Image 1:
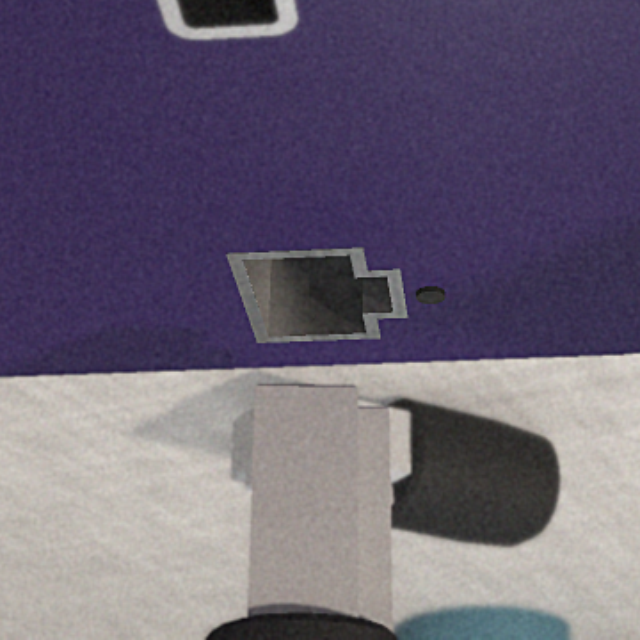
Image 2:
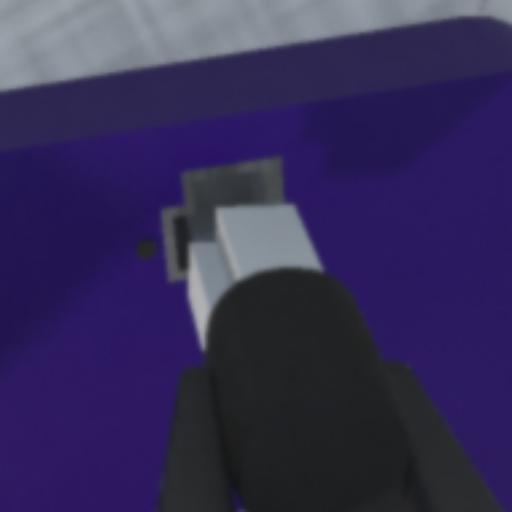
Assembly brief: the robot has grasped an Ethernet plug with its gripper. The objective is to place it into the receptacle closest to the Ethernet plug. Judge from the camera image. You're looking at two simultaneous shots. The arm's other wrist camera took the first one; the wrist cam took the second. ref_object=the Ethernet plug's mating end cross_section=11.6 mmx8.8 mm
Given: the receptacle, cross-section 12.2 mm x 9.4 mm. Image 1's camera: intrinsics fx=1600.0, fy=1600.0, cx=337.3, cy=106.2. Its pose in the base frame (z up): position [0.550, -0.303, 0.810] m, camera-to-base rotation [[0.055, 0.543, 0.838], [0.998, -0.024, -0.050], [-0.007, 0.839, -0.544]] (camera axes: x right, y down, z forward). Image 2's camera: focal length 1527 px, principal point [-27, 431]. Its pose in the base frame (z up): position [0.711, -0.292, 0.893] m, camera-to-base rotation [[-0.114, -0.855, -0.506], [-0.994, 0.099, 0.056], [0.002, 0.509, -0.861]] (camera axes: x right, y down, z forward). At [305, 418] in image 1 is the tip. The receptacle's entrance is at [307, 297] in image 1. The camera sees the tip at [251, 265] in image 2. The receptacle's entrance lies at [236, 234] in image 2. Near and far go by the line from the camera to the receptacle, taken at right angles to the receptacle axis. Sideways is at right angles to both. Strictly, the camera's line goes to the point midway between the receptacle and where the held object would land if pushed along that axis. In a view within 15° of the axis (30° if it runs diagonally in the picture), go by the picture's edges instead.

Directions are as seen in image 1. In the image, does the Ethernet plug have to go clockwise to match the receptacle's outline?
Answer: No.
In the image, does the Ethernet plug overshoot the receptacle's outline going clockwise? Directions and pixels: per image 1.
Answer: Yes.
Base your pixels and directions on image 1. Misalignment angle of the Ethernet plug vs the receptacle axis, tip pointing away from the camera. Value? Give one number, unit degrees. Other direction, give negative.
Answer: 1
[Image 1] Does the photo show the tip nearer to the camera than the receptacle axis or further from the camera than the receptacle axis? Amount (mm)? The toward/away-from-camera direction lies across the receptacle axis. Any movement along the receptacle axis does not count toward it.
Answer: 0.8 mm further
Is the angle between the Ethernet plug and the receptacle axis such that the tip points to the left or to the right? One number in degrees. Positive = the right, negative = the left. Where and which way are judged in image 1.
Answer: 0
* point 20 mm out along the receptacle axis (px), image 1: [301, 584]
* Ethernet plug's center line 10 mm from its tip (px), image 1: [303, 565]
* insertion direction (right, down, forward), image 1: [0.01, -0.84, 0.54]
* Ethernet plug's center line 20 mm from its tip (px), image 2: [290, 377]
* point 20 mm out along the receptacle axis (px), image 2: [273, 331]
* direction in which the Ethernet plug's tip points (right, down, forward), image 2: [0.00, -0.53, 0.85]
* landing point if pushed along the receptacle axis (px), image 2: [236, 227]
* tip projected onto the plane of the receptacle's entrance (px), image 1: [308, 302]
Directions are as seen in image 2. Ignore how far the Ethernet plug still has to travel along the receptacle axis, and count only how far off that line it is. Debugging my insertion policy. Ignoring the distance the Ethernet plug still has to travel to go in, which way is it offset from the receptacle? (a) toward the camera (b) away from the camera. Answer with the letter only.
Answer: a
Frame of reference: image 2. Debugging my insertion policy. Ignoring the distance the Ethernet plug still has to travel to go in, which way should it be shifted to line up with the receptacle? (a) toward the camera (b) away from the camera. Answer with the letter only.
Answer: b
